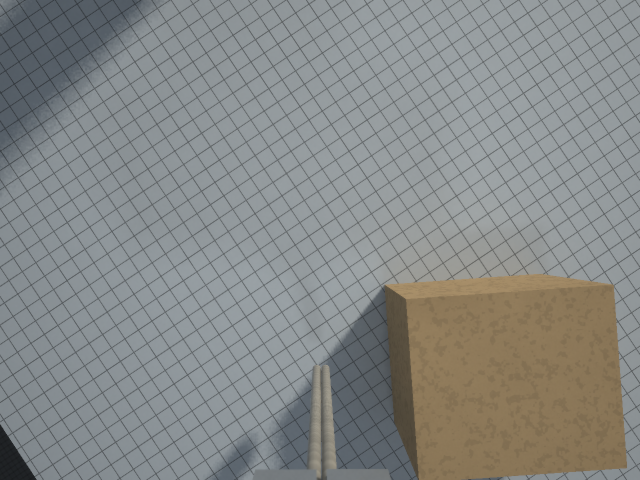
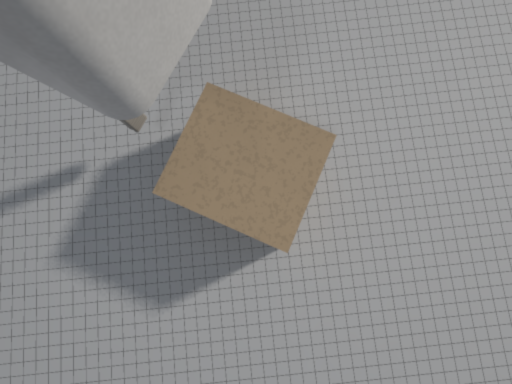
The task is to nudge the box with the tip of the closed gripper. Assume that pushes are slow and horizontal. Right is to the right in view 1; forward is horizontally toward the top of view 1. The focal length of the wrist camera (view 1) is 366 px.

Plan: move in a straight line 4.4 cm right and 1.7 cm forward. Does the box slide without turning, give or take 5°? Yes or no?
No
